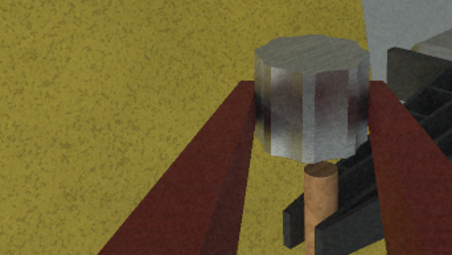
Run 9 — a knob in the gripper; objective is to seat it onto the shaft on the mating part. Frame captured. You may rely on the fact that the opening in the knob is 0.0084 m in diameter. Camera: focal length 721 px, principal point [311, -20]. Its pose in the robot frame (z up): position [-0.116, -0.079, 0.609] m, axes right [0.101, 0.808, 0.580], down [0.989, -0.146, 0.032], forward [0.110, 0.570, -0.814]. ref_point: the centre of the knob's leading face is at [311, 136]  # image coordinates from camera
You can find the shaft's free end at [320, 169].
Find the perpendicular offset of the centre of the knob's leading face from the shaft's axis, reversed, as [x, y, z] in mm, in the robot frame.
[0.1, 2.2, 0.7]
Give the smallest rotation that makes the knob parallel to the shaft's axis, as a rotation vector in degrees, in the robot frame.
[0, -1, 1]
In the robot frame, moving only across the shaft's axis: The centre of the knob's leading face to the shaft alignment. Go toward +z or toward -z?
+z
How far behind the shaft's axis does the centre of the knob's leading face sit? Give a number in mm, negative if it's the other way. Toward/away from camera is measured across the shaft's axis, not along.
-0.7
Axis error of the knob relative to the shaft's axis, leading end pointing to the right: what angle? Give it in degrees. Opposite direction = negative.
-1.3
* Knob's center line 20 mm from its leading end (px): [312, 56]
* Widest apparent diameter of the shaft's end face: 34 px
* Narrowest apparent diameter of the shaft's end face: 16 px
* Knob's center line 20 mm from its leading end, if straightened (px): [310, 56]
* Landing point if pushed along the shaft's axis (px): [311, 170]
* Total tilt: 1.5 degrees
